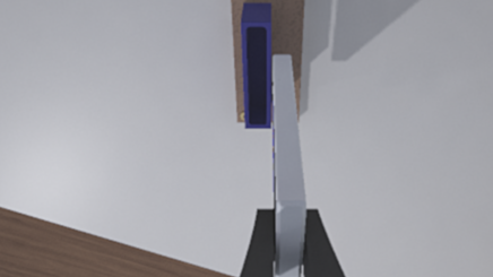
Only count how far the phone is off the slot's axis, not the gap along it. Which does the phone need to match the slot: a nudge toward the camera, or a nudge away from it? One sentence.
It needs a nudge toward the camera.
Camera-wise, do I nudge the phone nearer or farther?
nearer
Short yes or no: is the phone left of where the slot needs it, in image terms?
No
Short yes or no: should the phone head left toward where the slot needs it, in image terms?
Yes
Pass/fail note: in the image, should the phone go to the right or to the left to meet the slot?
To the left
